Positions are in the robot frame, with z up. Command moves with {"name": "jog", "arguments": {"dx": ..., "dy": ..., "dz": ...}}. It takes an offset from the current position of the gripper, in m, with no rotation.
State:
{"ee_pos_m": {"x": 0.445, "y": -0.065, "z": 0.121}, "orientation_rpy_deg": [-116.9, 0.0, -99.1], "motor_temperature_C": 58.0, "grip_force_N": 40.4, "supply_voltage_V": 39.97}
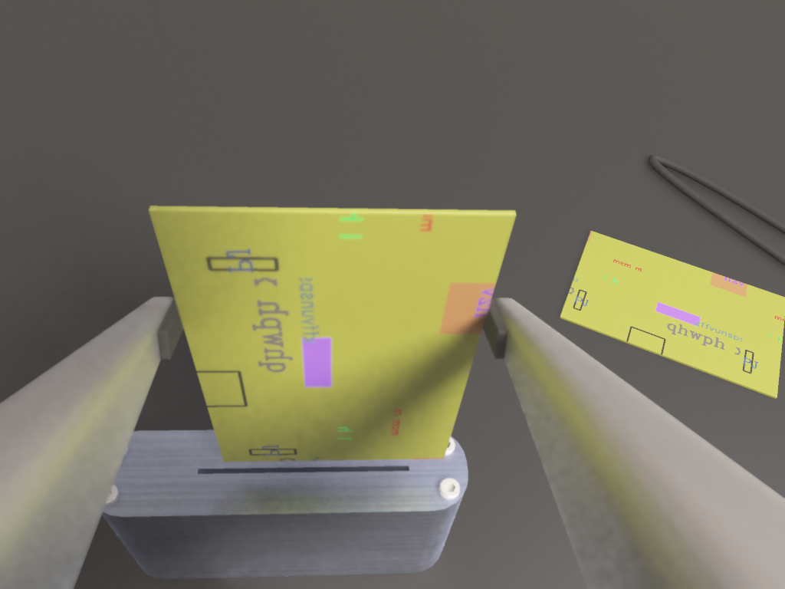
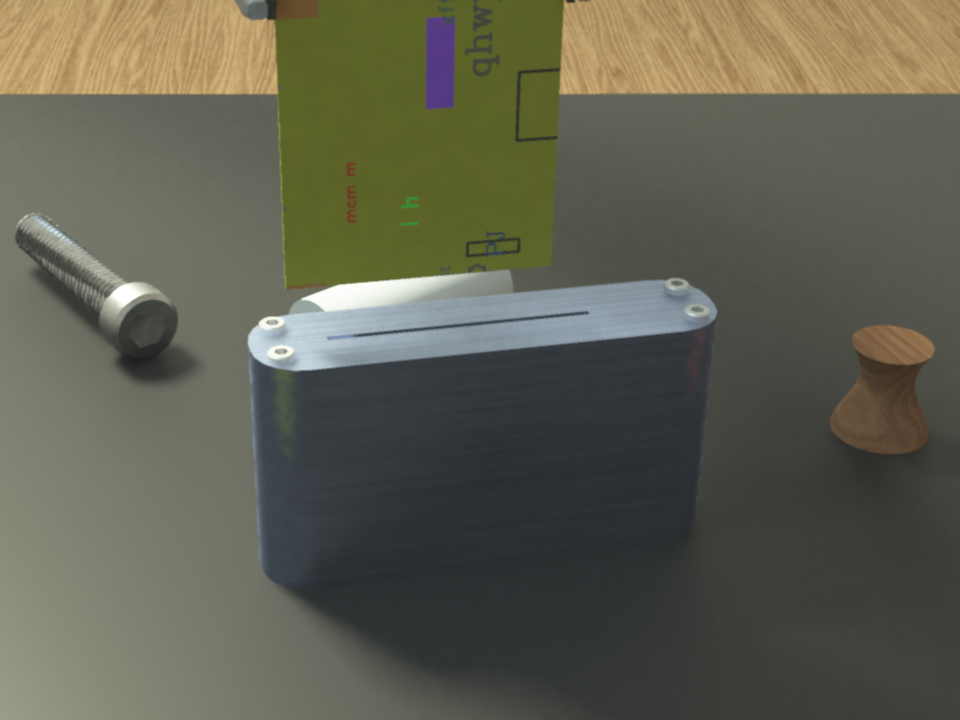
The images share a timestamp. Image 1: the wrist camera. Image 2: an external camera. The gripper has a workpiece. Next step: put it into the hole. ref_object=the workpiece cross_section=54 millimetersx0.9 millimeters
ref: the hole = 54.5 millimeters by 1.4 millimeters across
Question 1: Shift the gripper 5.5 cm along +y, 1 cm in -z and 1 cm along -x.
{"name": "jog", "arguments": {"dx": -0.010, "dy": 0.055, "dz": -0.010}}
